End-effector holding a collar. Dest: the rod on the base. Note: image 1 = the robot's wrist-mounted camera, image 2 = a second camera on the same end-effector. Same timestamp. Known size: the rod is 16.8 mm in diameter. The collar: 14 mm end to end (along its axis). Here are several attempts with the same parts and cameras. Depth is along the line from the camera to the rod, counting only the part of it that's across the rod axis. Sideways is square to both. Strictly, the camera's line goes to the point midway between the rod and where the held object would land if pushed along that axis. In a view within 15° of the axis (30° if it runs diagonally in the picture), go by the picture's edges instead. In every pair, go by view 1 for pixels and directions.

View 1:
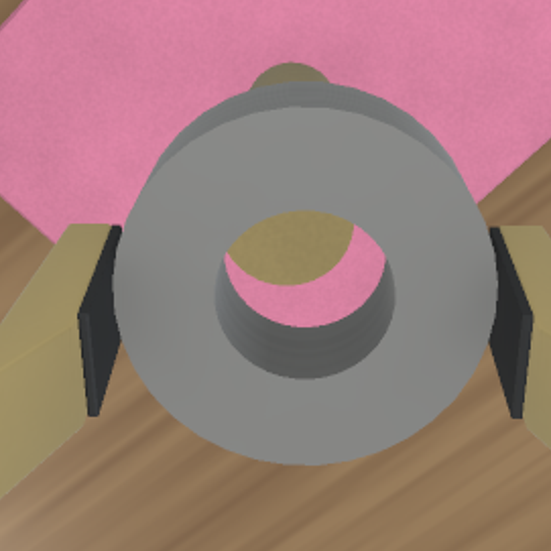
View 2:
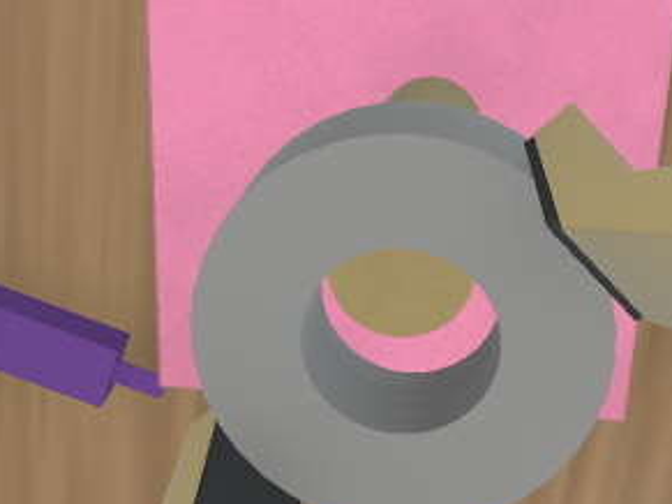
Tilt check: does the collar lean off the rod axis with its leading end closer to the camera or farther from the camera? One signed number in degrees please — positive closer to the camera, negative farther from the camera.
-1
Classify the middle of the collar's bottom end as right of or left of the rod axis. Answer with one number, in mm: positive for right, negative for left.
+2

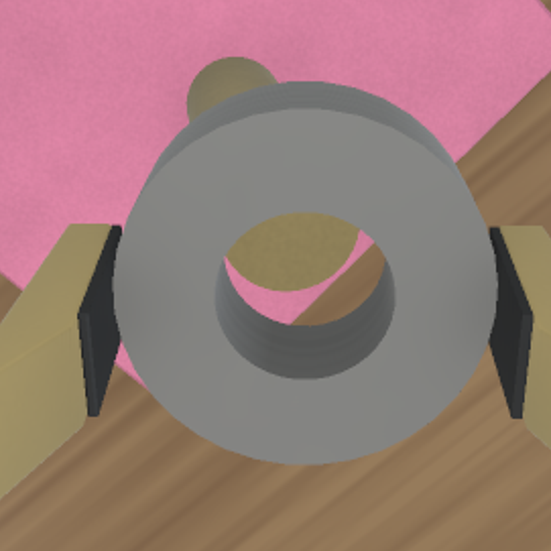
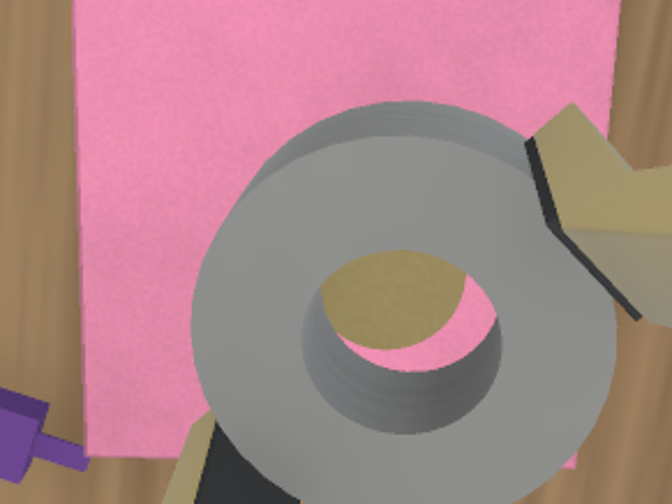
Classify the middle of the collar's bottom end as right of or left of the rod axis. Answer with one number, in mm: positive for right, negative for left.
0
